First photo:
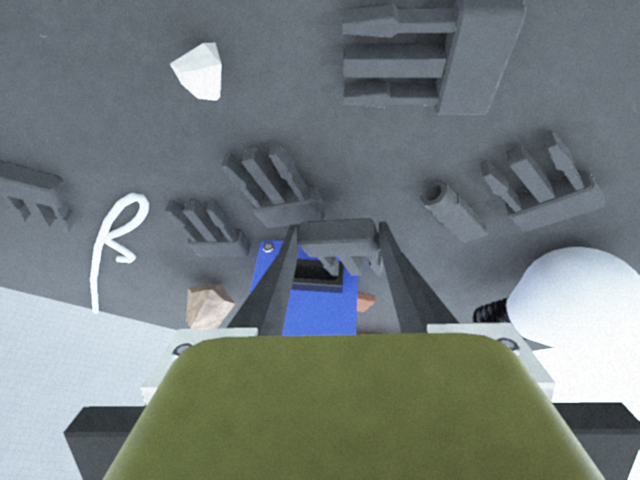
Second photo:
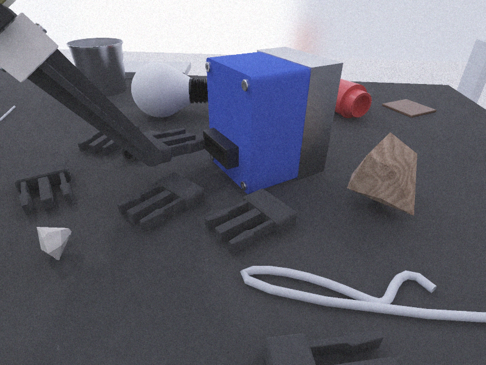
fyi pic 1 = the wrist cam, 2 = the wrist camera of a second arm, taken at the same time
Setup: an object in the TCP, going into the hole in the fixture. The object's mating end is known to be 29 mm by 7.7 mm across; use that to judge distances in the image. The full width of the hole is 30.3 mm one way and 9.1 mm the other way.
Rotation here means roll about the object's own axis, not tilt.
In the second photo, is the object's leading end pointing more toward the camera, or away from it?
away
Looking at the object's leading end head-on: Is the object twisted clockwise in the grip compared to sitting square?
no
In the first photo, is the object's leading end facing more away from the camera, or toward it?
away
